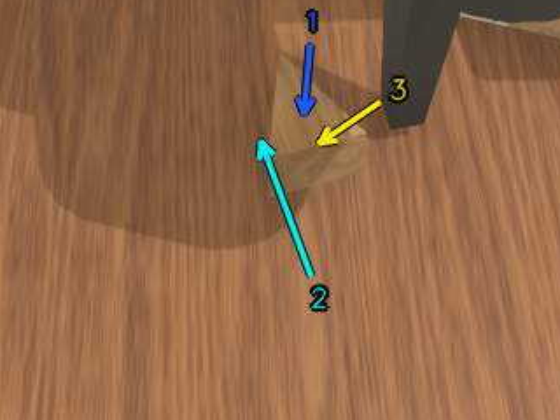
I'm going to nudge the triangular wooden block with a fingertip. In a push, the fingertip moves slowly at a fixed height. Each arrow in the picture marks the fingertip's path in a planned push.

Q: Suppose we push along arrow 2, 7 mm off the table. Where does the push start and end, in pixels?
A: From [310, 274] to [261, 142]

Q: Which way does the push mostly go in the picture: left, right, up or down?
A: up

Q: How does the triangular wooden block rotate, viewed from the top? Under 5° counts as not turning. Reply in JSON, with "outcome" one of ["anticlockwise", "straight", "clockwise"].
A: {"outcome": "clockwise"}
